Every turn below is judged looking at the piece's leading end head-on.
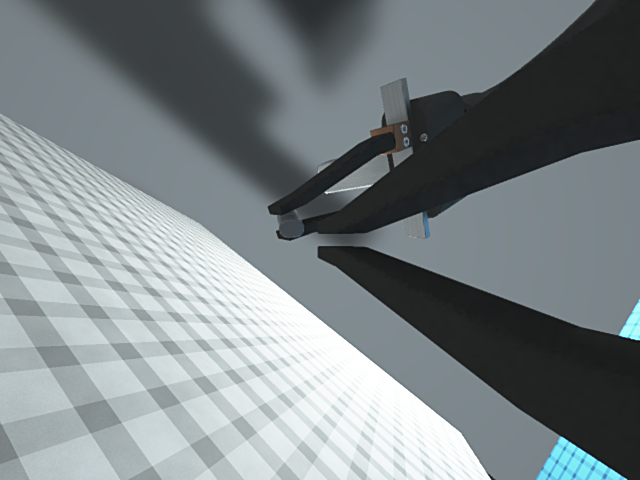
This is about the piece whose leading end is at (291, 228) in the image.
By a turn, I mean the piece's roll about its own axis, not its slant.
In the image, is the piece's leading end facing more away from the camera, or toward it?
Toward
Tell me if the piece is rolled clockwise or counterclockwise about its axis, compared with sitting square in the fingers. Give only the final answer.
Clockwise
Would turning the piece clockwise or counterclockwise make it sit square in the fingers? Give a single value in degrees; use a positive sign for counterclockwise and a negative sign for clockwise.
15
